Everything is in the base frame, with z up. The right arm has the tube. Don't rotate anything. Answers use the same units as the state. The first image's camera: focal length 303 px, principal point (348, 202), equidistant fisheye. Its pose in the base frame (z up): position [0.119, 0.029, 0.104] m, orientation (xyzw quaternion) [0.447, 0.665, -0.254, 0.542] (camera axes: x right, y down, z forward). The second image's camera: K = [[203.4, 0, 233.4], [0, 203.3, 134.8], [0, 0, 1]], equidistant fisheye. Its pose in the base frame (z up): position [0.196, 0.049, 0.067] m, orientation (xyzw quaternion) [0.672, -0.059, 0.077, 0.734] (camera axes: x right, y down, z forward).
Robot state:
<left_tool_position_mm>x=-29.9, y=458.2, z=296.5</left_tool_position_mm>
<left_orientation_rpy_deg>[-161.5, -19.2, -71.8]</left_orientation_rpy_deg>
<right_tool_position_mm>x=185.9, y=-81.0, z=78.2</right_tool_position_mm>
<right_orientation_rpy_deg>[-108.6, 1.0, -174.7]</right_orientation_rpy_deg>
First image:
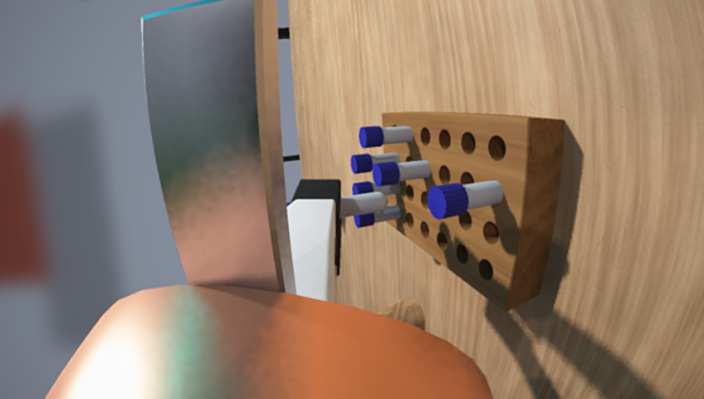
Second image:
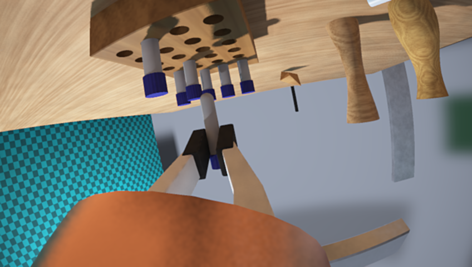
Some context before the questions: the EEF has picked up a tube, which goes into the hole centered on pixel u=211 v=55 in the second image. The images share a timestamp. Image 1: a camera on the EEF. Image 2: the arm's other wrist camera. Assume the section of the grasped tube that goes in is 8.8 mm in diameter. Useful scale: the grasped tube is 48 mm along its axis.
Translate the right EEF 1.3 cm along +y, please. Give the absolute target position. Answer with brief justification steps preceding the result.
Now at x=185.9, y=-81.0, z=78.2
Move by x=0.0, y=13.0, z=0.0
x: 185.9 + 0.0 = 185.9
y: -81.0 + 13.0 = -68.0
z: 78.2 + 0.0 = 78.2
So: x=185.9, y=-68.0, z=78.2
